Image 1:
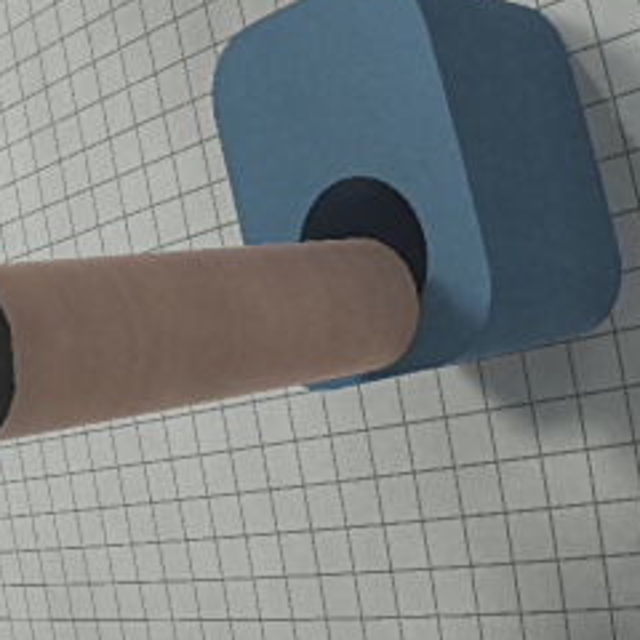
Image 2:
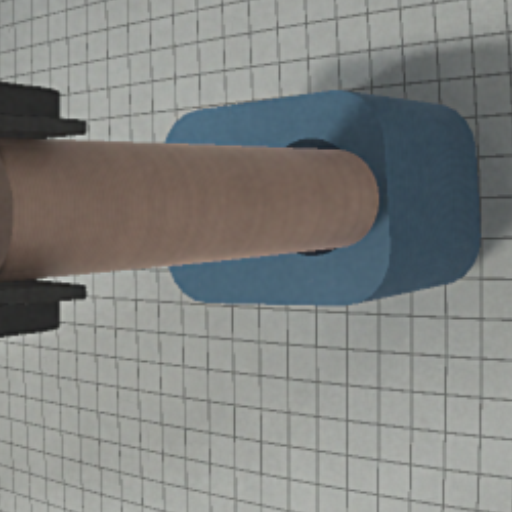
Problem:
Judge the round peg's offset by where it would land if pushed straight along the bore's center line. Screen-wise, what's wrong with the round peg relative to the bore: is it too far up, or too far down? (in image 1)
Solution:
It's too far down on the screen.
